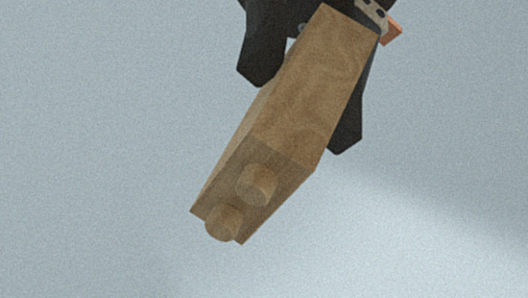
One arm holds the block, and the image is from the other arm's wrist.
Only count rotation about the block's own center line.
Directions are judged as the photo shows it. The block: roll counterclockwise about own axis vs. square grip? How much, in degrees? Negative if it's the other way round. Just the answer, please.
17.1

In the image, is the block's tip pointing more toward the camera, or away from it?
toward

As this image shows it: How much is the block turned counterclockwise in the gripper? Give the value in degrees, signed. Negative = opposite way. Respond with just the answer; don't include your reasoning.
17.1
